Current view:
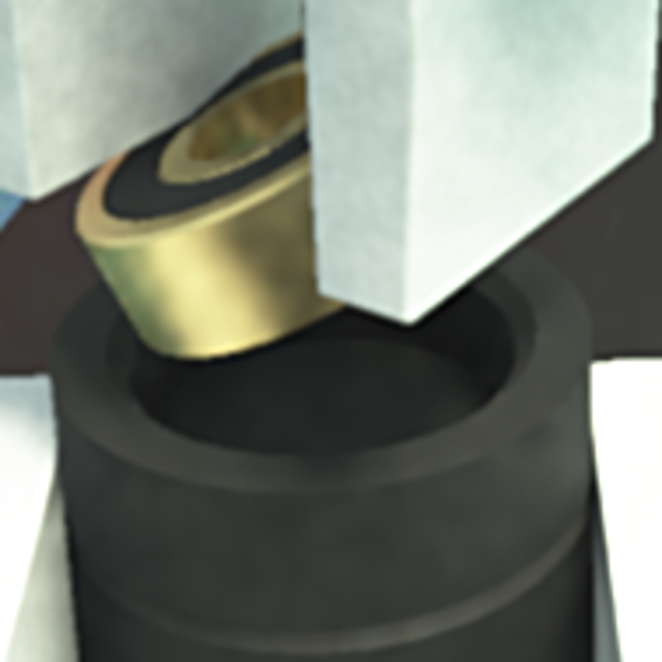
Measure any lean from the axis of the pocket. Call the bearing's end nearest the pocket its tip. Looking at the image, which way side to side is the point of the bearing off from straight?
Right

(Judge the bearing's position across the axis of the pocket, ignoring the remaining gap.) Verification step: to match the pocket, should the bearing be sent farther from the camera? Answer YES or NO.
YES

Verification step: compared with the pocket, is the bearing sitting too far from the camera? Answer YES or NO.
NO

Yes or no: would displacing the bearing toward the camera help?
No

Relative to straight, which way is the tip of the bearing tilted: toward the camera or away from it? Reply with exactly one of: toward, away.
toward

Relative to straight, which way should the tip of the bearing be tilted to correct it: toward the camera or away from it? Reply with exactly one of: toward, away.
away
